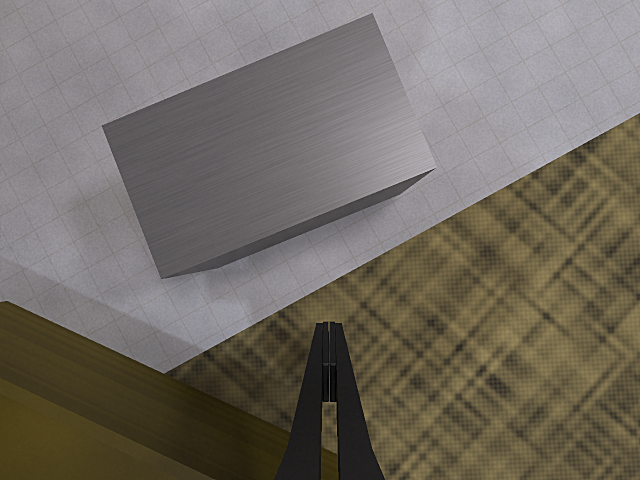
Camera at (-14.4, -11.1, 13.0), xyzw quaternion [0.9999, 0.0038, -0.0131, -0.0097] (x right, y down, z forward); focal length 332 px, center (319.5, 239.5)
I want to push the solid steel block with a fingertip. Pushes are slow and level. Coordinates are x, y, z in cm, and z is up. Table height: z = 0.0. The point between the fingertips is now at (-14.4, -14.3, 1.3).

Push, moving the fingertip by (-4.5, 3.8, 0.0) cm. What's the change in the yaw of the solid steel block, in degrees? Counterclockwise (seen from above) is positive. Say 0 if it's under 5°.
-24

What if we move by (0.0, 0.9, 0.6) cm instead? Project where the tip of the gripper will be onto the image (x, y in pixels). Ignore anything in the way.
(329, 316)

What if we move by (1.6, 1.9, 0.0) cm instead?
(376, 284)

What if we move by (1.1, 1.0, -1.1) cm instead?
(358, 305)

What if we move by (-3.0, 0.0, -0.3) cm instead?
(245, 334)

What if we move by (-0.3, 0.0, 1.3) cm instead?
(320, 349)

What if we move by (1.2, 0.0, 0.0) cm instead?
(363, 338)
